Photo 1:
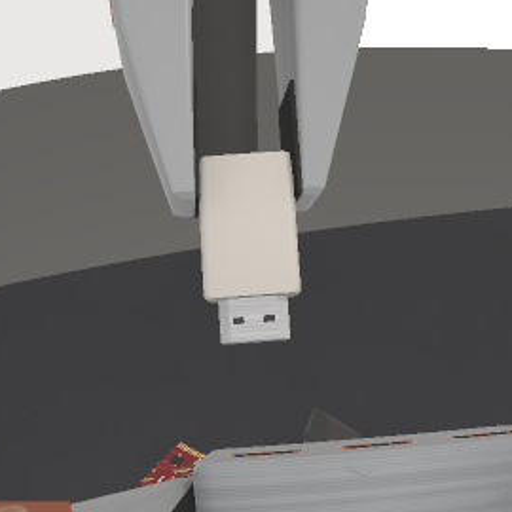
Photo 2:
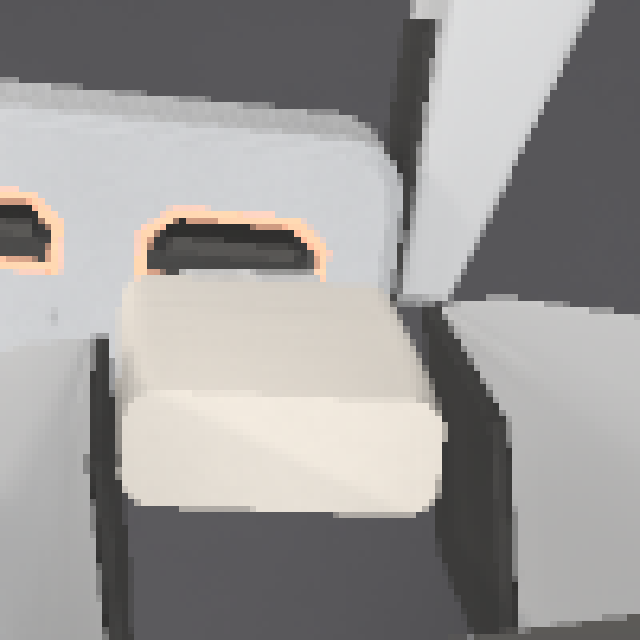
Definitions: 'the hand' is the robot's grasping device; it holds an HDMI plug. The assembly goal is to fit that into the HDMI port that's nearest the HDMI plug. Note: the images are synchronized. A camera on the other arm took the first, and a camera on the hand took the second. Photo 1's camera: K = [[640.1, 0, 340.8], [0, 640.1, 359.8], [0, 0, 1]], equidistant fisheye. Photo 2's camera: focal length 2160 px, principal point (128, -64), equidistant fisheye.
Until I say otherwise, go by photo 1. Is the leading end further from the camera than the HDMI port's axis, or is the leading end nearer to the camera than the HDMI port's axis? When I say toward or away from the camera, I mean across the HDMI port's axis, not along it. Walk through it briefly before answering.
Photo 1: leading end at (255, 341), HDMI port at (265, 453)
Photo 2: leading end at (249, 298), HDMI port at (232, 252)
Let g be the gap along the axis, d the offset away from photo 1's camera, and s the offset to the right in photo 1
s ≈ -0.2 mm
In photo 1 it looks 22.6 mm out along the axis: 0.99 g + 0.11 d = 22.6
In photo 2 it looks 3.7 mm out along the axis: 0.22 g + 0.95 d - 0.21 s = 3.7
Solving: g = 23.0 mm, d = -1.5 mm
Answer: Nearer
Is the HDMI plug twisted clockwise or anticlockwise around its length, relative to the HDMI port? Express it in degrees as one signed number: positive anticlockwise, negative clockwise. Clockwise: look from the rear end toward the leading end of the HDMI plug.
3
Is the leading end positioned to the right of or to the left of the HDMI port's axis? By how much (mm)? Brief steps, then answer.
Leading end at (255, 341), HDMI port at (265, 453)
Gap along the axis ≈ 22.9 mm
Pushed straight in, it lands at (264, 454)
Its miss has a component of 1.2 px to the left
Scale that way ≈ 4.92 px/mm
Offset = 1.2 / 4.92 = 0.2 mm
Answer: 0.2 mm left
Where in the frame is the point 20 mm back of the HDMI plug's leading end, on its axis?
(249, 244)
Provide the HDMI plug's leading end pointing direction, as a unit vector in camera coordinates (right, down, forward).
[0.08, 1.00, -0.02]
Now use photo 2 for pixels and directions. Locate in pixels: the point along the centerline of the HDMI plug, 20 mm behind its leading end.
(264, 369)
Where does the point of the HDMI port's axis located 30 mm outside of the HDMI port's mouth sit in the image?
(249, 341)
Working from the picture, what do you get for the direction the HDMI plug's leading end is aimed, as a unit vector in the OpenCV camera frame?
[0.00, -0.07, 1.00]
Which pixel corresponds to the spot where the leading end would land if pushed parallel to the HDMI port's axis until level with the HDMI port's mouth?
(236, 235)
